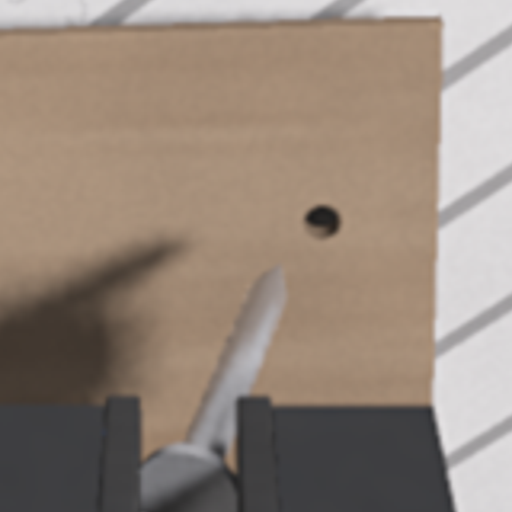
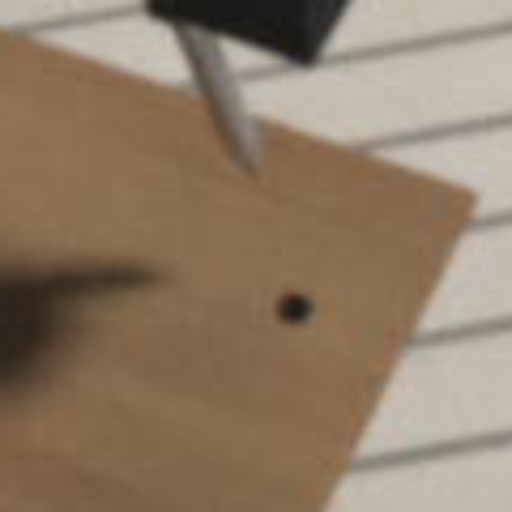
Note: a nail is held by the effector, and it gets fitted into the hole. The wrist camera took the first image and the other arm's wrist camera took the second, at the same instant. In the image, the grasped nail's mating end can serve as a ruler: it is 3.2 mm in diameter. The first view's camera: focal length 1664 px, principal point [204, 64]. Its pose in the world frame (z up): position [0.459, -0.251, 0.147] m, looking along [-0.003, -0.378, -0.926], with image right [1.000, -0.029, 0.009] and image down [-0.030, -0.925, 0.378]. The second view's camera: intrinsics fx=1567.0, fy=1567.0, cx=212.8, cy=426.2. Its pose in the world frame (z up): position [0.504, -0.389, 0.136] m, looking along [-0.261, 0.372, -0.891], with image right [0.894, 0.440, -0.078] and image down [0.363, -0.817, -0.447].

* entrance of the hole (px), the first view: [322, 222]
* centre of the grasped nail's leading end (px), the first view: [278, 265]
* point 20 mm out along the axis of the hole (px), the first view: [340, 337]
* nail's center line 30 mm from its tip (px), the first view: [192, 480]
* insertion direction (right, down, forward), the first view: [-0.01, -0.38, 0.93]
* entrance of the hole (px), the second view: [293, 308]
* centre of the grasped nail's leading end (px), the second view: [255, 178]
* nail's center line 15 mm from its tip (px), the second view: [204, 54]
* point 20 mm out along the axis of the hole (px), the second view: [285, 182]
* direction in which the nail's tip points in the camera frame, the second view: [0.29, 0.52, 0.80]
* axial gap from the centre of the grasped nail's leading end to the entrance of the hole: 13.8 mm
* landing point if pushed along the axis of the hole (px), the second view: [263, 264]
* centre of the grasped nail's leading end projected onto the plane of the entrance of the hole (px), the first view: [271, 191]

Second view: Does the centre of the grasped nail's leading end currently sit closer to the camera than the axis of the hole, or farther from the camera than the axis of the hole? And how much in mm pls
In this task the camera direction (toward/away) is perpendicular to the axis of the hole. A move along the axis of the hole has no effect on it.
farther, 5.1 mm

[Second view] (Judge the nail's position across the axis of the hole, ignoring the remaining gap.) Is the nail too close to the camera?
No.

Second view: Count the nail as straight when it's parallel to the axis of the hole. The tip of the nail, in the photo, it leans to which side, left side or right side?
right

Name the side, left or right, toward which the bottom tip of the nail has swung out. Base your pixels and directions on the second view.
right

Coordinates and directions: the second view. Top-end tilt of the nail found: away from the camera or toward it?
The top end is tilted 7° away from the camera.

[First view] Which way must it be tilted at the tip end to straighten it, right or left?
left
